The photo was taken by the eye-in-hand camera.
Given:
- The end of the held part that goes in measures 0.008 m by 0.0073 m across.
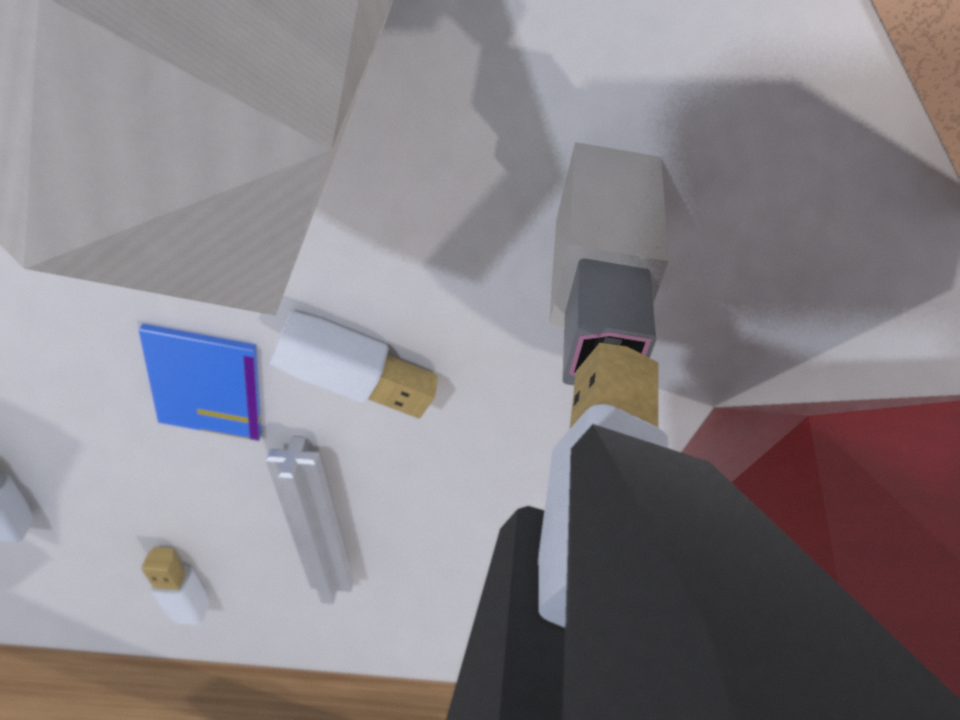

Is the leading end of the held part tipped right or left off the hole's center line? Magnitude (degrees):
3.6° right
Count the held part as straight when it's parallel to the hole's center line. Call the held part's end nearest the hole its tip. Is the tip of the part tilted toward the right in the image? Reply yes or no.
yes
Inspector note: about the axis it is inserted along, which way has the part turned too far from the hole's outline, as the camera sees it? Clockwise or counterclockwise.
clockwise
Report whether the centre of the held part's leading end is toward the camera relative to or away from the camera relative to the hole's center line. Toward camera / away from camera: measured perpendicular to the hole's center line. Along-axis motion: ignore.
Toward
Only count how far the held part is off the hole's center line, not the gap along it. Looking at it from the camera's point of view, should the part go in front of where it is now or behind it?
behind
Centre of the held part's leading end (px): (614, 368)
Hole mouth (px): (607, 360)
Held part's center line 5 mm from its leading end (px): (612, 398)
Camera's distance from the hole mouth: 11.1 cm
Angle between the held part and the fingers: 9.5°
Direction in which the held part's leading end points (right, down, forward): [0.16, -0.67, 0.72]
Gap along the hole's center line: 7.3 mm
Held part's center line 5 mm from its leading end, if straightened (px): (614, 398)
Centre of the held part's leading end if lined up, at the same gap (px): (608, 400)
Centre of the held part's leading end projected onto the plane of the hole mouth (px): (612, 329)
